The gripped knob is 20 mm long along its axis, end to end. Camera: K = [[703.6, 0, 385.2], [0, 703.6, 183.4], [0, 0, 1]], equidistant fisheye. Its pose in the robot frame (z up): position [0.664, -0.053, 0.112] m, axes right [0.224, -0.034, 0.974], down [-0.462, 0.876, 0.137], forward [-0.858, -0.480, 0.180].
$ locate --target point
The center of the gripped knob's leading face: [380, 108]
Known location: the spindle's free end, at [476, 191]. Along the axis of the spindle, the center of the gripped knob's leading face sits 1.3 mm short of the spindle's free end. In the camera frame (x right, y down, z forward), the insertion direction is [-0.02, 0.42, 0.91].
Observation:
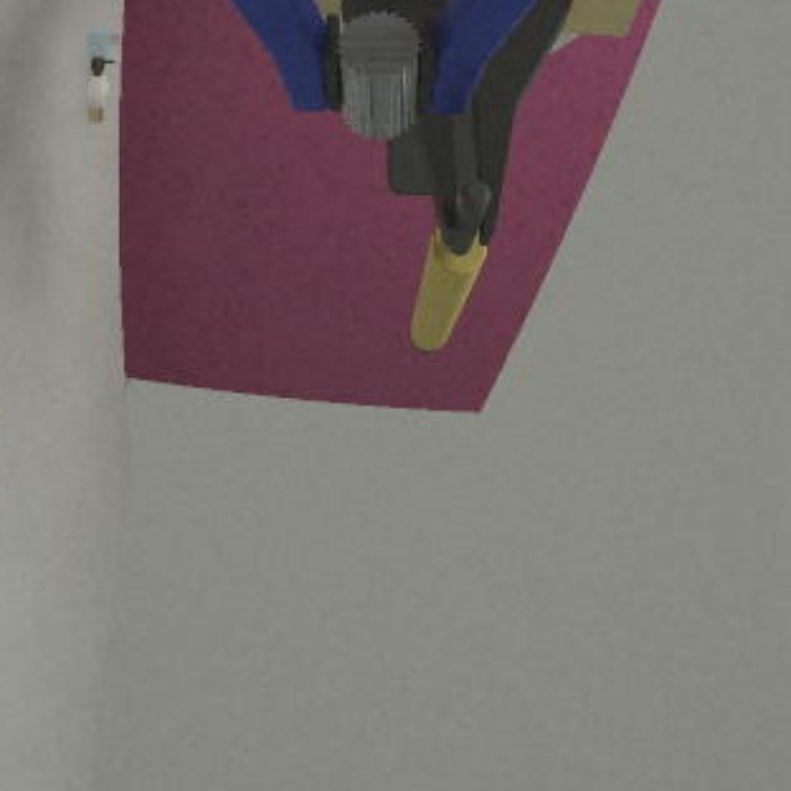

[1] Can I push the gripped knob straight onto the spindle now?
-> No. Tilt the gripped knob's back end 2 degrees toward the camera, pivoting on its leading end. Shift the gripped knob 20.4 mm right and 13.8 mm toward the camera. Then slide it straight on.

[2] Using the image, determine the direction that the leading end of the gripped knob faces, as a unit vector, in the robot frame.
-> [-0.97, -0.02, 0.23]

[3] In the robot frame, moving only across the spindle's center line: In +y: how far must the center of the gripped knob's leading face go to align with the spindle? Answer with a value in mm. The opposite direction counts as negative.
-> 16.2

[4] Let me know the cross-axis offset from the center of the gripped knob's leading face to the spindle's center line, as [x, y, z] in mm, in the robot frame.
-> [2.7, 16.2, 18.4]

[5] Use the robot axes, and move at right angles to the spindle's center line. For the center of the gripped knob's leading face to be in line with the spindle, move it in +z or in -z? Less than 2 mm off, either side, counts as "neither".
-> +z
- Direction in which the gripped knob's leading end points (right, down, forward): [0.00, 0.46, 0.89]
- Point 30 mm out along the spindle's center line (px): [503, 107]
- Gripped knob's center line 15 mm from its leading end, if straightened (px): [381, 64]
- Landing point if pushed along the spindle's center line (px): [380, 111]
